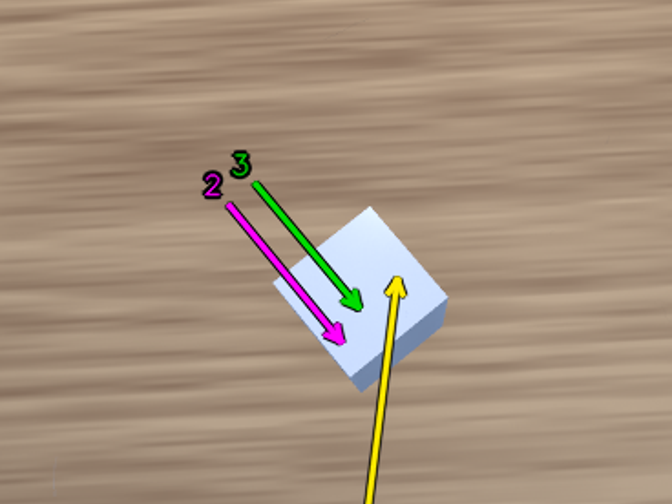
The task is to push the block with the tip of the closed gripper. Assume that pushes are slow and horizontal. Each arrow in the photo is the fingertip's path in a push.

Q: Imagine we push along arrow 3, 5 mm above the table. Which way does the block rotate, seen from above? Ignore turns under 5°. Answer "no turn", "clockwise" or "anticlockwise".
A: no turn
